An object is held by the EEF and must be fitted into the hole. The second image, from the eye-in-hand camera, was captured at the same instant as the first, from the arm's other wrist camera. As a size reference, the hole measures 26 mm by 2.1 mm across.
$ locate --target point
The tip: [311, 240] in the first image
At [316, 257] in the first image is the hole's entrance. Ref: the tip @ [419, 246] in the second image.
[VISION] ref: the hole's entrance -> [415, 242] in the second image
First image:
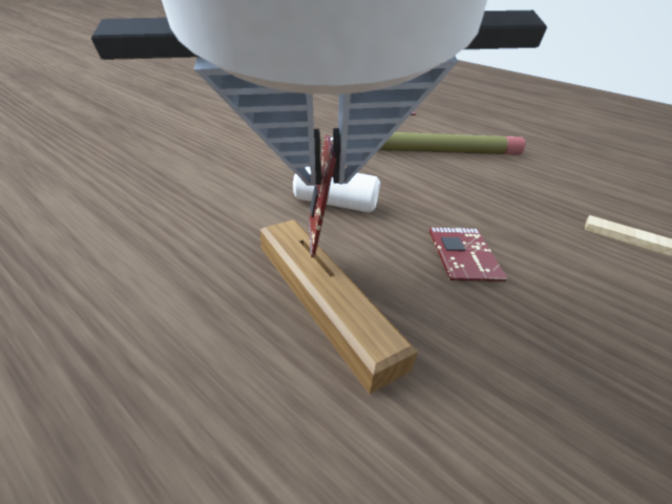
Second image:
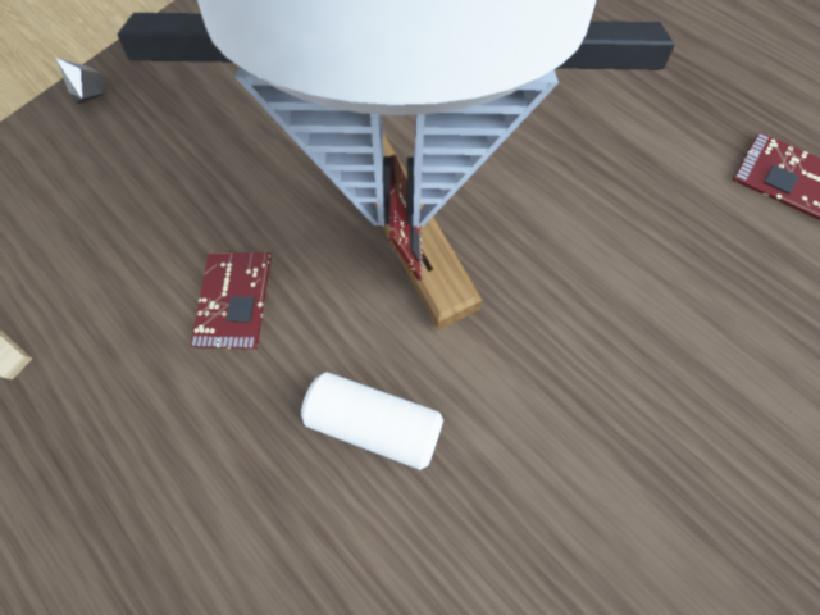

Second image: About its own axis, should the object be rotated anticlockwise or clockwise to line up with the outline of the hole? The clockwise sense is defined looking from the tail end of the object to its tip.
Anticlockwise
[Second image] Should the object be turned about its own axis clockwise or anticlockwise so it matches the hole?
Anticlockwise
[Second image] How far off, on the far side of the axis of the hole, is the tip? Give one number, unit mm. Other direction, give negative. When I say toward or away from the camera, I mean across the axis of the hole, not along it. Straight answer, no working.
-4.6
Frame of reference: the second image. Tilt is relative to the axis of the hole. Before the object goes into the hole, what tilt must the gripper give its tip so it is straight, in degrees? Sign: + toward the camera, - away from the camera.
+4°
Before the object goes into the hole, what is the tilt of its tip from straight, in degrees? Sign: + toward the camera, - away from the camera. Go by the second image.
-4°
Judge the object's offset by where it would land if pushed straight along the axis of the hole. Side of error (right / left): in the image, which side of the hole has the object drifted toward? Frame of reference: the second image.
Right
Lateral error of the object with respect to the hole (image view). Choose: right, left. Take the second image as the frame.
Right
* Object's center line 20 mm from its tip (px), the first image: [320, 195]
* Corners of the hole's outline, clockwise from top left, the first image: [298, 241], [303, 239], [335, 275], [330, 277]
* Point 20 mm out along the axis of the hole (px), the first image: [318, 214]
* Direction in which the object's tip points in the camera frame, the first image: [-0.21, 0.83, 0.52]
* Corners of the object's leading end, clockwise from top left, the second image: [417, 213], [421, 213], [422, 280], [417, 281]
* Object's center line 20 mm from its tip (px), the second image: [407, 223]
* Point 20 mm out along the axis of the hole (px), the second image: [411, 214]
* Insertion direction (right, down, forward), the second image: [0.07, 0.32, 0.94]
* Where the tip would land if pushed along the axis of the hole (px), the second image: [420, 253]
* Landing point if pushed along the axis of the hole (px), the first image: [310, 250]
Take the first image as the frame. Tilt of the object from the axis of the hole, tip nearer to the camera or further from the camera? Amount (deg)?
5° nearer
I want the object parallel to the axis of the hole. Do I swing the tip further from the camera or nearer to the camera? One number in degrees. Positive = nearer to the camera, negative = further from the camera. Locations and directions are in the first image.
-5
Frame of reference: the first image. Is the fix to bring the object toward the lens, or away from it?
Toward the lens, 4.2 mm.
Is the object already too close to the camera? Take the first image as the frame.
No
